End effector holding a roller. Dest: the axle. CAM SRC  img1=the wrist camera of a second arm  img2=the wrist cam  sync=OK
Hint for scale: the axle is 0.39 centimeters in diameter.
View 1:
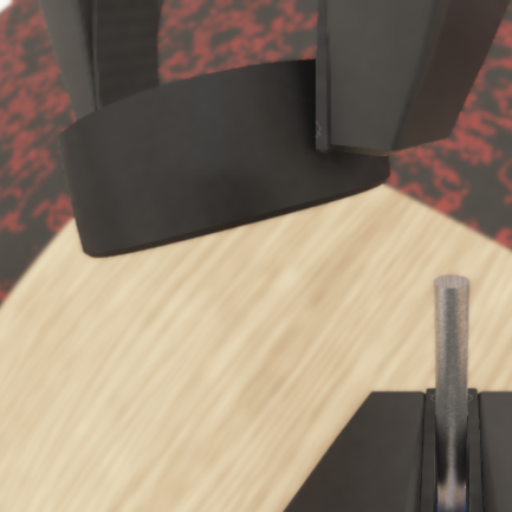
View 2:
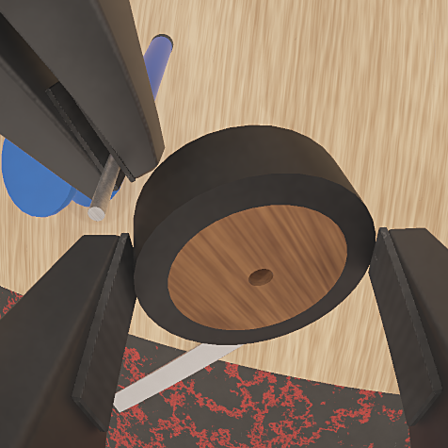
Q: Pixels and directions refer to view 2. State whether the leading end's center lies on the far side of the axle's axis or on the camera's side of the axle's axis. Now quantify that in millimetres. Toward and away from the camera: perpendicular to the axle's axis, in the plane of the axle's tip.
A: camera's side, 8.4 mm
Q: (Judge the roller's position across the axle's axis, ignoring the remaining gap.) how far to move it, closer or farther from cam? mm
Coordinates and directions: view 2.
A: farther, 8.4 mm
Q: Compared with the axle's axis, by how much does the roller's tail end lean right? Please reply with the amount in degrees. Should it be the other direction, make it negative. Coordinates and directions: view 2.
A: 8
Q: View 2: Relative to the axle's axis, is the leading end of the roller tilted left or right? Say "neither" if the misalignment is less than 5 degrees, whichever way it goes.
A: left
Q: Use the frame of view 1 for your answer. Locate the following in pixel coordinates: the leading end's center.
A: (236, 208)
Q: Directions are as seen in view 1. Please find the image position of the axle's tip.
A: (451, 281)
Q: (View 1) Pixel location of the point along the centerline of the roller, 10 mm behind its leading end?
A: (222, 136)
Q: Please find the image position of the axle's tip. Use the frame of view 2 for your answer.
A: (96, 214)
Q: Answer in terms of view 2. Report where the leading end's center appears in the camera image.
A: (242, 220)
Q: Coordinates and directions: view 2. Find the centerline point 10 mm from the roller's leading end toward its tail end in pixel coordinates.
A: (254, 256)
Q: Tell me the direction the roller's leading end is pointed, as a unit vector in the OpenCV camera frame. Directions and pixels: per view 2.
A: [-0.21, -0.61, 0.77]
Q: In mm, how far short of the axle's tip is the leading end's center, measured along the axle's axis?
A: 5.8 mm
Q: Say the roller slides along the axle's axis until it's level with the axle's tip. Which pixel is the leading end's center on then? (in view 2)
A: (240, 201)
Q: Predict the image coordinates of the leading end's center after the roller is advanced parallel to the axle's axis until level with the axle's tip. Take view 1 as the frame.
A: (242, 250)
